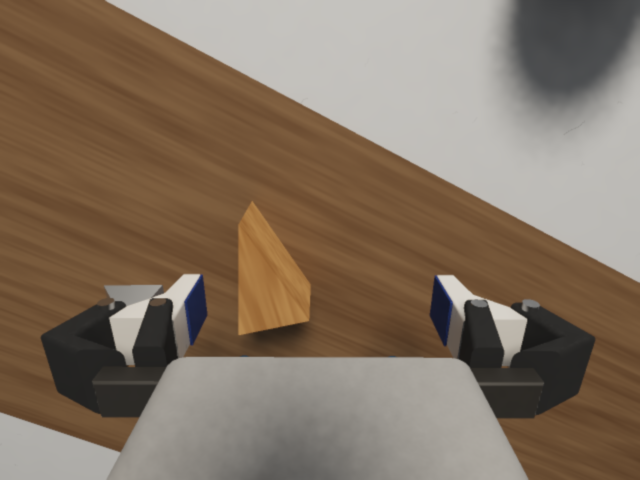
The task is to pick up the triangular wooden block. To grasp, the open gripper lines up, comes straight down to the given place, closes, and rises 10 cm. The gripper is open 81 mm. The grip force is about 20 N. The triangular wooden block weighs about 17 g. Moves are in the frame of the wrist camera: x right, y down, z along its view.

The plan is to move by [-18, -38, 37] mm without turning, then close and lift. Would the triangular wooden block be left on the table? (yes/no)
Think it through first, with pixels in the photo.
Open fingertips: [189, 199] and [369, 200]
Their height above the table: 10 mm
Way in: clear.
The fingers overlap it by 23 mm from their tips.
Width at the pads: 2 mm
Once gripped, the pads press on it about 20° from head-on.
Weight: about 17 g
Center of mass: [267, 278], 31 mm horizontally from the middle of where it's gripped
The pads can hold that.
Answer: no

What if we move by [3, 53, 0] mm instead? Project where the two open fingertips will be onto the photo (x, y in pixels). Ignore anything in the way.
[215, 443] and [441, 443]

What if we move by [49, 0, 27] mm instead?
[338, 286] and [527, 286]

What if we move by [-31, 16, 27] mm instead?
[150, 322] and [340, 323]

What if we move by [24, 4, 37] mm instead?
[282, 292] and [461, 293]

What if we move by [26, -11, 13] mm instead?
[280, 262] and [487, 263]

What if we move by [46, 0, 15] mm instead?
[333, 290] and [537, 291]

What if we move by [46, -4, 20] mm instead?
[332, 279] and [531, 280]

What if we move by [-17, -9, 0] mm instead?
[157, 270] and [383, 271]
